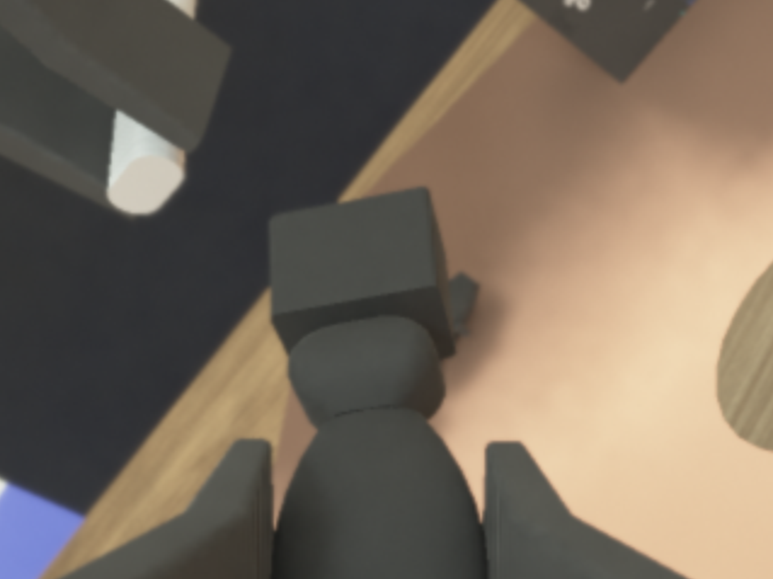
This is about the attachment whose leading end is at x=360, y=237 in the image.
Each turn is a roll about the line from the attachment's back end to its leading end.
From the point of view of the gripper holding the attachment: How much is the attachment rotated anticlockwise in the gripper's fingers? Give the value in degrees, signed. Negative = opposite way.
13
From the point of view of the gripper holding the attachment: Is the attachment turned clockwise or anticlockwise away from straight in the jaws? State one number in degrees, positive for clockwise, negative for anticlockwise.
-13
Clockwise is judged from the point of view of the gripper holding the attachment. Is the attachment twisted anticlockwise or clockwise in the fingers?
Anticlockwise
